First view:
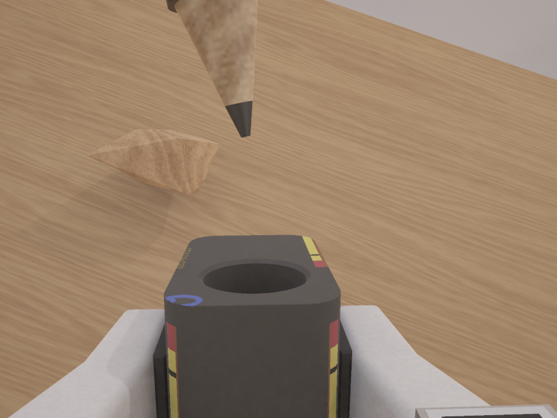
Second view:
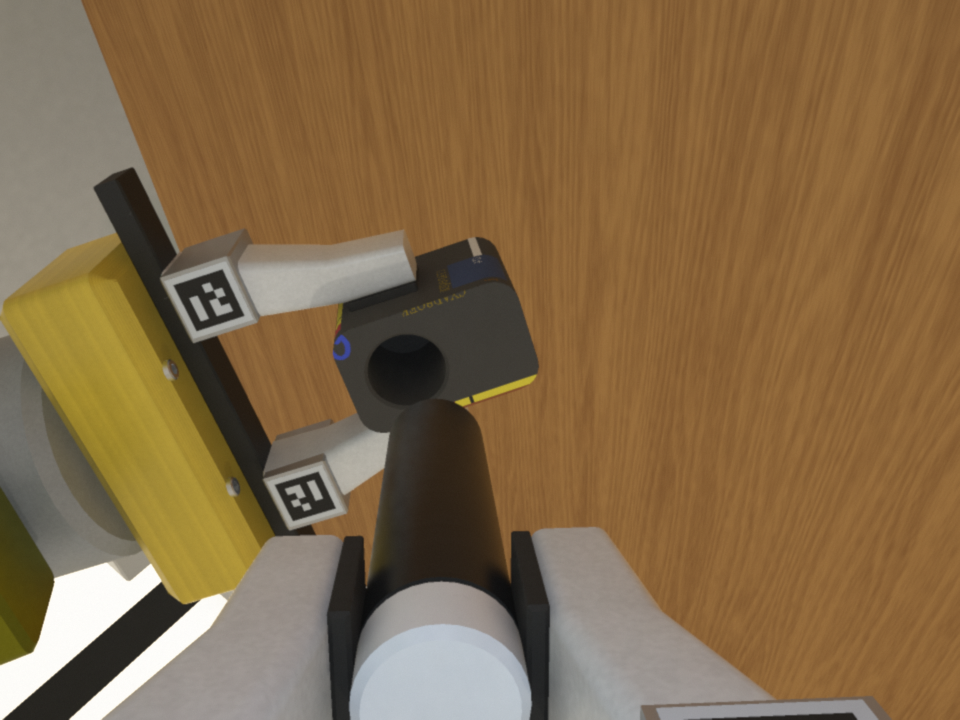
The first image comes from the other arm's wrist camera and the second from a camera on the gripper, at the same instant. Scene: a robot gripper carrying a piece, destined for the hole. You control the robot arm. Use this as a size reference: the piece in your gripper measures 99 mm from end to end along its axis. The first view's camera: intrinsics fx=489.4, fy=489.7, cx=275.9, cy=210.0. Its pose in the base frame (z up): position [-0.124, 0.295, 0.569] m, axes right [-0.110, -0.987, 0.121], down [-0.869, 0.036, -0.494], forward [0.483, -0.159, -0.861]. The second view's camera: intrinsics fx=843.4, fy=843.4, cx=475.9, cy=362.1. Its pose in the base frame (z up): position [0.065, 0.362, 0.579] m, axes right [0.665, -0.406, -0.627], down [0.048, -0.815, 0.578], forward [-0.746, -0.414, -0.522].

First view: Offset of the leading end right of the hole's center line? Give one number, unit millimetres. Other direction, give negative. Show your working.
Leading end at [245, 136], hole at [254, 274]
Gap along the axis ≈ 23.9 mm
Pushed straight in, it lands at [247, 264]
Its miss has a component of 7.6 px left
Scale that way ≈ 5.47 px/mm
Offset = 7.6 / 5.47 = 1.4 mm
Final answer: -1.4
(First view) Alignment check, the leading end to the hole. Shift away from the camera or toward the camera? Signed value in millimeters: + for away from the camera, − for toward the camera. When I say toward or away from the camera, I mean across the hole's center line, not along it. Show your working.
The first view: leading end at [245, 136], hole at [254, 274]
The second view: leading end at [435, 406], hole at [407, 371]
Let g be the gap along the axis, d the offset away from the first view's camera, and s the offset to the right in the first view
s ≈ -1.4 mm
In the first view it looks 24.5 mm out along the axis: 0.95 g + 0.31 d = 24.5
In the second view it looks 5.2 mm across the axis (right is positive): 0.96 d + 0.27 s = 5.2
Solving: g = 23.9 mm, d = 5.8 mm
Final answer: -5.8
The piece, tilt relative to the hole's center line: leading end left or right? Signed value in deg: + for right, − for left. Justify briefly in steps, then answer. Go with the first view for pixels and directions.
Leading end at [245, 136]
20 mm back along its center line: [221, 21]
If it were straight, that would be at [244, 19]
The difference has a component of 23.2 px left
At about 5.82 px/mm, that's 23.2 / 5.82 = 4.0 mm
Its rear end leans asin(4.0 / 20) = 12° that way, so its leading end points right
Final answer: +12
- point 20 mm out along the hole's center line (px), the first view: [254, 161]
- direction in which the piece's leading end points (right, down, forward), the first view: [0.20, 0.96, 0.18]
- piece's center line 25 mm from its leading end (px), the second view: [435, 446]
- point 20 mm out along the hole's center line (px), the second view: [410, 412]
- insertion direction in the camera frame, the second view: [-0.11, -0.41, 0.90]
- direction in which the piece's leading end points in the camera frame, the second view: [-0.05, -0.23, 0.97]
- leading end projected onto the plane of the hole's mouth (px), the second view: [428, 358]
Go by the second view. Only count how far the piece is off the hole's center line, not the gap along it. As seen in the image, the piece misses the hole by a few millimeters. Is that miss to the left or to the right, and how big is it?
To the right, 5.2 mm
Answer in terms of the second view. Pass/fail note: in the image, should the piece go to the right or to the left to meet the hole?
To the left
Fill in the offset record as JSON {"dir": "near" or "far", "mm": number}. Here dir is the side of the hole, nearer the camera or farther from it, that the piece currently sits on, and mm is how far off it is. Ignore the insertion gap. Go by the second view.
{"dir": "near", "mm": 2.7}
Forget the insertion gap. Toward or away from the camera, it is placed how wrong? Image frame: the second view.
Too much toward the camera
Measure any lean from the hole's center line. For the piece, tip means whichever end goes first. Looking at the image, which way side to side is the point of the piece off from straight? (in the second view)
Right
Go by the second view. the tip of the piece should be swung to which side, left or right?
left
